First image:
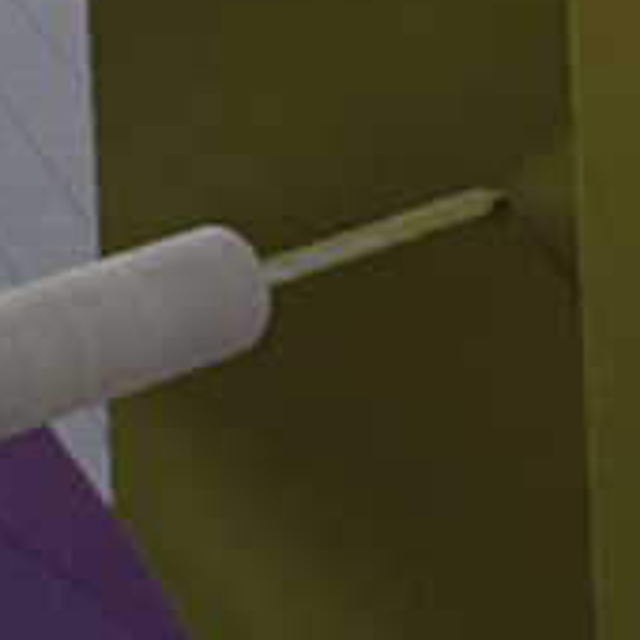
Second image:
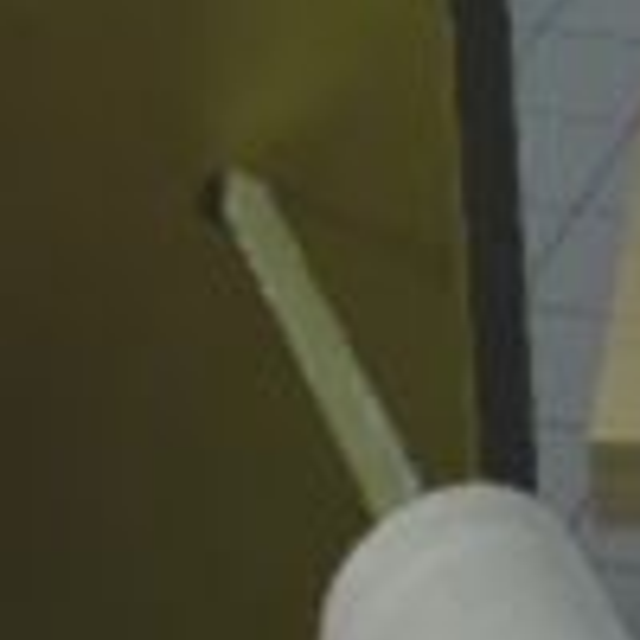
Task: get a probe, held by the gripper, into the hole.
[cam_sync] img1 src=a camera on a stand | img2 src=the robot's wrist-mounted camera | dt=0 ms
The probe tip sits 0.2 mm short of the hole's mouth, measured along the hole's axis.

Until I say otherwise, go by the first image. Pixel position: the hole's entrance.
(500, 210)
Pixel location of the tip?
(500, 193)
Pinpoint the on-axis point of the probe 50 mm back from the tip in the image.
(65, 343)
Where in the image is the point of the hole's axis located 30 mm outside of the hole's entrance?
(178, 288)
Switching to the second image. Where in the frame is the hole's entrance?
(225, 199)
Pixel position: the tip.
(232, 171)
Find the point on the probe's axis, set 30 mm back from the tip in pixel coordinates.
(420, 546)
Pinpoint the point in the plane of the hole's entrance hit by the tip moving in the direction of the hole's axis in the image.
(232, 169)
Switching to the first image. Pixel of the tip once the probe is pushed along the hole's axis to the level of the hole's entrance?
(502, 193)
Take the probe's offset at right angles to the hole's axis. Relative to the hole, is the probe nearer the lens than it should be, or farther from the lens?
Nearer
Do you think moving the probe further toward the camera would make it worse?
Yes
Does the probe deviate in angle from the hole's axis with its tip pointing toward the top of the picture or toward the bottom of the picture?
Up
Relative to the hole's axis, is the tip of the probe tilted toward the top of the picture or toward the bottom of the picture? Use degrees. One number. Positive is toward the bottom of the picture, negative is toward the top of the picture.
-3
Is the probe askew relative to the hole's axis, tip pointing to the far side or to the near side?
Far side
